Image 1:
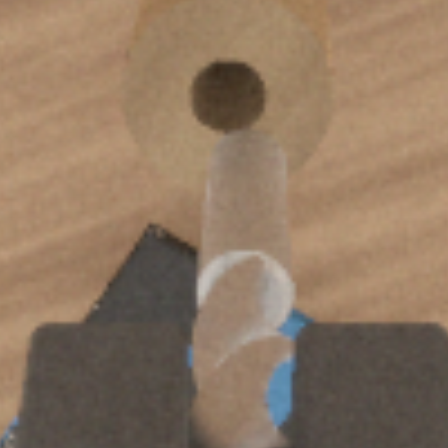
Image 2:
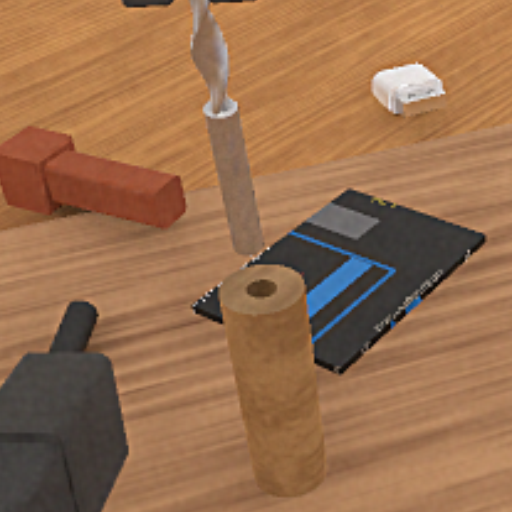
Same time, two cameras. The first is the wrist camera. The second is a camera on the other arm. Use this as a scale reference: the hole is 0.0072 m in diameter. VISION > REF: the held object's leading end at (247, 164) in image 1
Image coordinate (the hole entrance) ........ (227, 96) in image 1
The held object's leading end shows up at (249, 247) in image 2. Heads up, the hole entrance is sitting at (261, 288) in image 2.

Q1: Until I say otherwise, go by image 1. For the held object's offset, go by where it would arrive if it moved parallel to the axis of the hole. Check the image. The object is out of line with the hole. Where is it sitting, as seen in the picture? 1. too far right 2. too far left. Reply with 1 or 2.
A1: 1

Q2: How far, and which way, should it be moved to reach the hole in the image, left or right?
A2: 2.1 mm left

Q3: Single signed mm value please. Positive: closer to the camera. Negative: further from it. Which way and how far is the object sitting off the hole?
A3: -2.9

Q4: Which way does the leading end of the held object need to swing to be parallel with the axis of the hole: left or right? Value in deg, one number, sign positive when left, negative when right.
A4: 0

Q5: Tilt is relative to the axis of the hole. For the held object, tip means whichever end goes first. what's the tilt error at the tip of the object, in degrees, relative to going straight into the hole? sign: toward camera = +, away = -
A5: -7°

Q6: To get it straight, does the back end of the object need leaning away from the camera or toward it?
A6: Away from the camera
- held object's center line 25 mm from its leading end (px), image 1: (245, 249)
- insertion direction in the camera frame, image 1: [0.04, -0.53, 0.85]
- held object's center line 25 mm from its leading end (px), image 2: (230, 154)
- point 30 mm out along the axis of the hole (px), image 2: (243, 171)
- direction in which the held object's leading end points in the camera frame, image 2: [0.01, 0.63, 0.78]
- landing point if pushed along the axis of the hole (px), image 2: (254, 281)
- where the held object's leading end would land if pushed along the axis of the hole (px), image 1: (248, 127)
